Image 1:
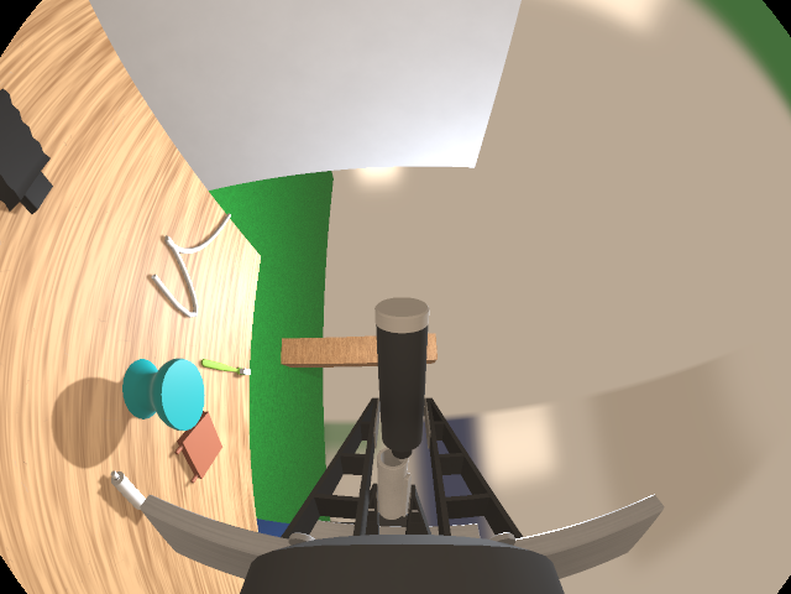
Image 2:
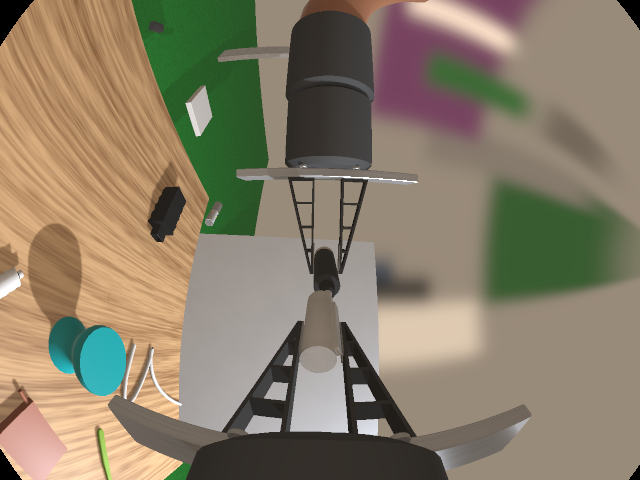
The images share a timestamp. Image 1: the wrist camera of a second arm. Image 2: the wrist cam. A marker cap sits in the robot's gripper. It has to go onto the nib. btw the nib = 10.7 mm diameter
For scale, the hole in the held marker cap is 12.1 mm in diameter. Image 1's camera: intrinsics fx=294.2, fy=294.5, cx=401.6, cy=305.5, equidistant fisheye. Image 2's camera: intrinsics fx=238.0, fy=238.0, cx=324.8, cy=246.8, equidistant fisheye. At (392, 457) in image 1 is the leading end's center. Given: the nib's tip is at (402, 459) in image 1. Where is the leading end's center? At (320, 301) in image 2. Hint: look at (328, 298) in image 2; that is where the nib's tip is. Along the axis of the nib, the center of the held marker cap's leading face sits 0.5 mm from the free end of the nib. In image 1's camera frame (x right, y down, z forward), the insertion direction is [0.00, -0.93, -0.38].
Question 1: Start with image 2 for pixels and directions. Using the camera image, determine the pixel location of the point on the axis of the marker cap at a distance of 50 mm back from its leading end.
(318, 355)
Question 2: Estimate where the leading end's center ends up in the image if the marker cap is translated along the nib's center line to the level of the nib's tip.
(320, 301)
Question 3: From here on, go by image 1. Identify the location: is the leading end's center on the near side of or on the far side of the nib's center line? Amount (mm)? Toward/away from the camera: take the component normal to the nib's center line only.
Far side, 2.0 mm
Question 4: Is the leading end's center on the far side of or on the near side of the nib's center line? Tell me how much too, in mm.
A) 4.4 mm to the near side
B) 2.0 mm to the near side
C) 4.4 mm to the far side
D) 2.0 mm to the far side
D
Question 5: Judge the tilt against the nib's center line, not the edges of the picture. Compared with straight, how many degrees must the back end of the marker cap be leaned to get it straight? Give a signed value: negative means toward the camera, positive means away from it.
+2°
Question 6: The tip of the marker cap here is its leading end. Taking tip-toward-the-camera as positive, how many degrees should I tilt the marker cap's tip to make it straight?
2 degrees
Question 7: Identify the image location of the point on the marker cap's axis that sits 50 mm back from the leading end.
(391, 506)
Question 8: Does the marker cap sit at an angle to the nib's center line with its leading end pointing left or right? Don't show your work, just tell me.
Right
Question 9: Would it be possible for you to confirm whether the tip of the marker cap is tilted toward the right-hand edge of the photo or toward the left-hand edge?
It is tilted toward the right-hand edge.
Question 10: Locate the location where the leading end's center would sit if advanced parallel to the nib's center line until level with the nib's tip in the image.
(392, 456)
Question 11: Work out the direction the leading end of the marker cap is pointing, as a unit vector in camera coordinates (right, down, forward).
[0.03, -0.94, -0.35]
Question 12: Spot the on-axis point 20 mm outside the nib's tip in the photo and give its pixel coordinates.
(402, 481)
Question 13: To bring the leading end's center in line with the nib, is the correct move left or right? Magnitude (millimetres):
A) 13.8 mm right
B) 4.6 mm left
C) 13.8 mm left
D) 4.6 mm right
D
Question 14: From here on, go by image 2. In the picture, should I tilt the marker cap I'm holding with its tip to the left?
Yes
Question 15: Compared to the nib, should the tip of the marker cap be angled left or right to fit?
Left.
